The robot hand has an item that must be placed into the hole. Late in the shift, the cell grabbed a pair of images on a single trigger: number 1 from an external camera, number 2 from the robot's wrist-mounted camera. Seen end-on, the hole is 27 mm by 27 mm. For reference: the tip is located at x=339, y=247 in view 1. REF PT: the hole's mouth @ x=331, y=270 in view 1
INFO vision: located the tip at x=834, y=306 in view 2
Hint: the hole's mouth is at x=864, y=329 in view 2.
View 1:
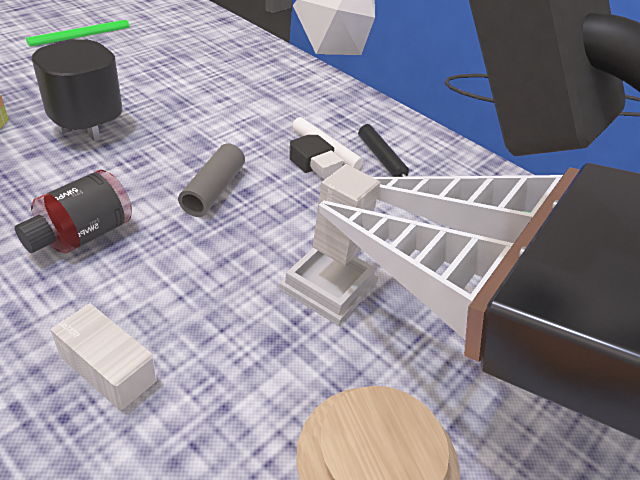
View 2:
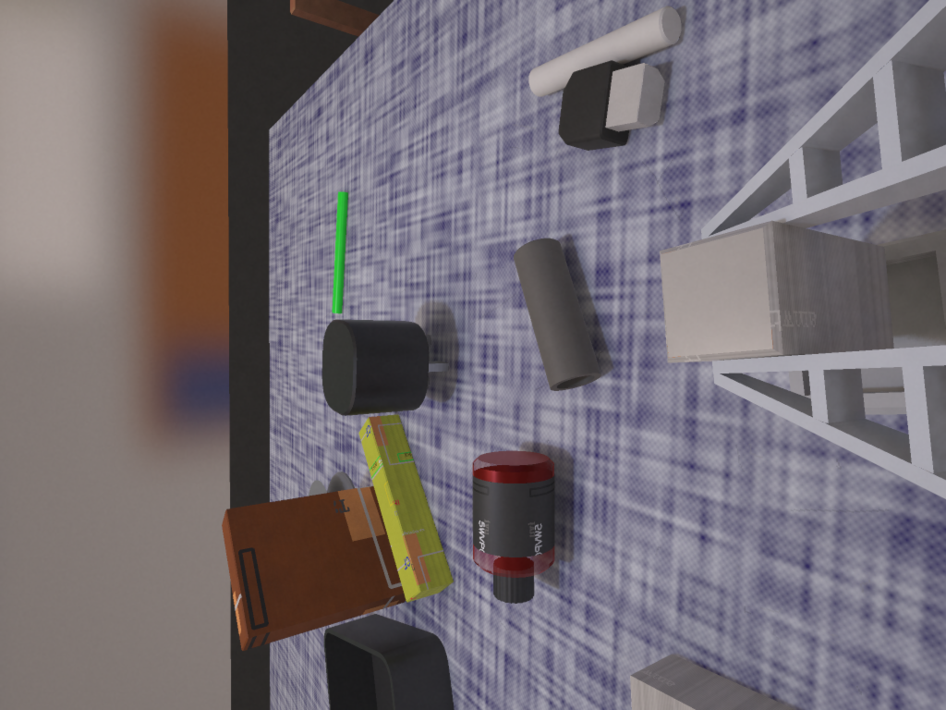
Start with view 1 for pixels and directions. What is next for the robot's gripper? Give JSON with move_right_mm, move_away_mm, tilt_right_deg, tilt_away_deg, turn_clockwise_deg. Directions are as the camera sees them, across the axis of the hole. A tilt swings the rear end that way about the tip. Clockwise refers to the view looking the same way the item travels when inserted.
{"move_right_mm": -1.8, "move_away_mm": -4.0, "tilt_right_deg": 0, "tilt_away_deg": 0, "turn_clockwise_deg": -1}
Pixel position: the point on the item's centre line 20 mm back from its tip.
x=344, y=217
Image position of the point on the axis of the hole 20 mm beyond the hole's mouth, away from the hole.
x=336, y=241
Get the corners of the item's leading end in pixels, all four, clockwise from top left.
x=314, y=248, x=335, y=230, x=363, y=246, x=343, y=265
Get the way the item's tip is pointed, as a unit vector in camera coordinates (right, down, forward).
[-0.11, 0.72, 0.68]
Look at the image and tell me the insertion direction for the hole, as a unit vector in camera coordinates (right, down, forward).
[-0.11, 0.72, 0.68]
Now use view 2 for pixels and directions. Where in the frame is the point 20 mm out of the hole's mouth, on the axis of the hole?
x=819, y=328
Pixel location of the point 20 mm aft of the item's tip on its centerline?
x=783, y=302
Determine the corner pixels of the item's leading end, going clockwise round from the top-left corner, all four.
x=785, y=271, x=881, y=253, x=889, y=346, x=792, y=353
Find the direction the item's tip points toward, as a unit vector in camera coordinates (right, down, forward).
[0.82, -0.02, 0.57]
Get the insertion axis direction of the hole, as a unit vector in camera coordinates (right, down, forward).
[0.82, -0.02, 0.57]
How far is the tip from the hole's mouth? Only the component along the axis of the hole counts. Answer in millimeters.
12.5 mm
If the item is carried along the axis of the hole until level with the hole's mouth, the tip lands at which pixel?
x=861, y=308
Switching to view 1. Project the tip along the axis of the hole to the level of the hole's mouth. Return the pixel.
x=336, y=265
